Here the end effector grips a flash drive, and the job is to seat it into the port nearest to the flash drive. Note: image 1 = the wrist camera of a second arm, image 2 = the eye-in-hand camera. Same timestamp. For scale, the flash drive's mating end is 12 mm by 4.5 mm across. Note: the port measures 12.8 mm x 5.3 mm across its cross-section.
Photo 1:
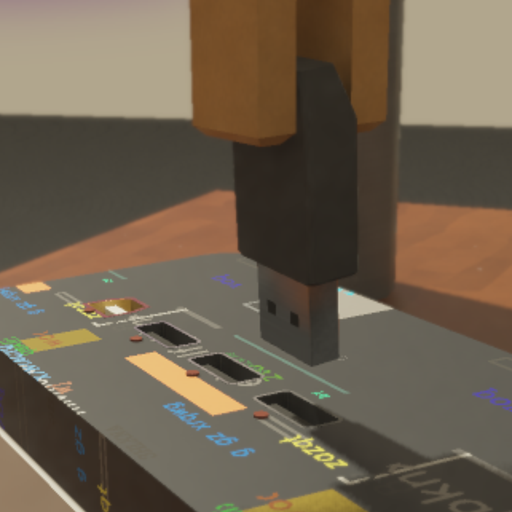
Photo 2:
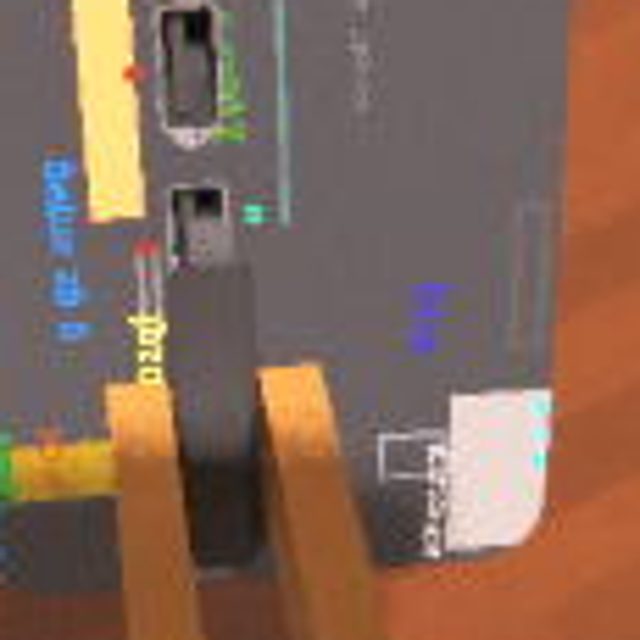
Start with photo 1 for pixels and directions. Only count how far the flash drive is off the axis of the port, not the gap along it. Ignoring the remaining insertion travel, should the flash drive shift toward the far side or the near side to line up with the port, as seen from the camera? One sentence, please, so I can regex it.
It should shift toward the near side.

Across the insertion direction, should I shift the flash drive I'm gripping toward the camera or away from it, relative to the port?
I should shift it toward the camera.

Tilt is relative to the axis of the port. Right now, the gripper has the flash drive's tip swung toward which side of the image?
Right

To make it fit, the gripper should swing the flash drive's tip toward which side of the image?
Left

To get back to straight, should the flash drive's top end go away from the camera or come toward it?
Away

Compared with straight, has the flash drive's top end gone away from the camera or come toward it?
Toward

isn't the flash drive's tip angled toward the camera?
no
